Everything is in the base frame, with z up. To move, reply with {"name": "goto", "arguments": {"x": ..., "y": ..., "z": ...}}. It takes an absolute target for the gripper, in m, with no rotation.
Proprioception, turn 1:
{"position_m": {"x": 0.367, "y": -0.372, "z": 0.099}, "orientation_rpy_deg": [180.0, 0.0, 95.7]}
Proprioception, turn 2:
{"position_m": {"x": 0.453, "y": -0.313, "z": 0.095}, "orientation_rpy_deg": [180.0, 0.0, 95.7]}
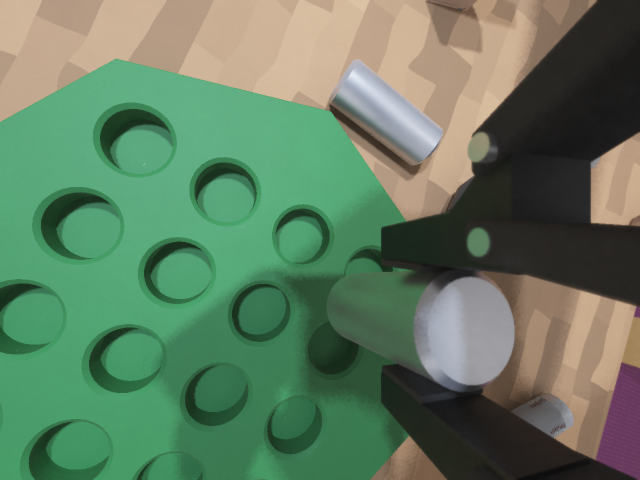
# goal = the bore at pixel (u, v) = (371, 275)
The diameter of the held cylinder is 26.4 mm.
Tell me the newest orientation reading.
[180.0, 0.0, 95.7]
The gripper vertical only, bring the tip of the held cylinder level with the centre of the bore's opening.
{"name": "goto", "arguments": {"x": 0.453, "y": -0.313, "z": 0.056}}
